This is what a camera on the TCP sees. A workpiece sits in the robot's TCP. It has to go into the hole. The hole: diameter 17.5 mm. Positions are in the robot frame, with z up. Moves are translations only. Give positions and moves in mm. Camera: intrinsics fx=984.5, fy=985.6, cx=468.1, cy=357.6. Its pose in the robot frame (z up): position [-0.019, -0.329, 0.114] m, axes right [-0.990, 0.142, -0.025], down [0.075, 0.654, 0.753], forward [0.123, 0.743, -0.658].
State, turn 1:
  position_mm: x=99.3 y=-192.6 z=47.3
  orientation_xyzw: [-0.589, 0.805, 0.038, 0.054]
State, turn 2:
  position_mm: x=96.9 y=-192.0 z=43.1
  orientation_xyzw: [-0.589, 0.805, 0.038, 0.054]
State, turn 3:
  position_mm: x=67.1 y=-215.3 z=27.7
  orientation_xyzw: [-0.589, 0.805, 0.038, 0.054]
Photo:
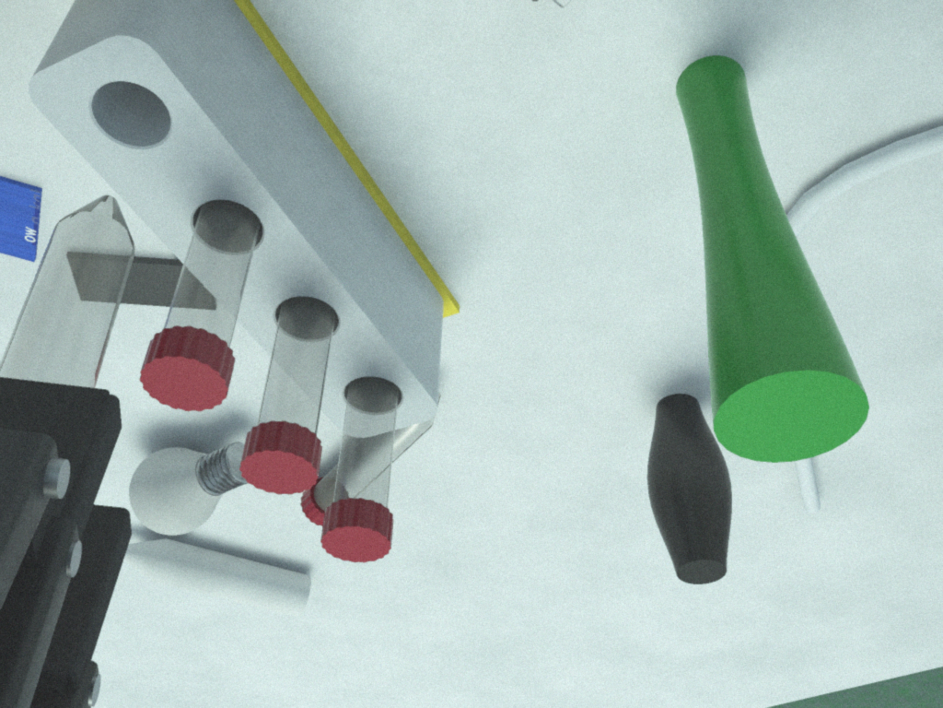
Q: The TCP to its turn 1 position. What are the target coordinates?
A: x=99.3 y=-192.6 z=47.3

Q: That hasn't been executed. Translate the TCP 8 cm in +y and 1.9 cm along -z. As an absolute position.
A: x=67.1 y=-135.3 z=8.7
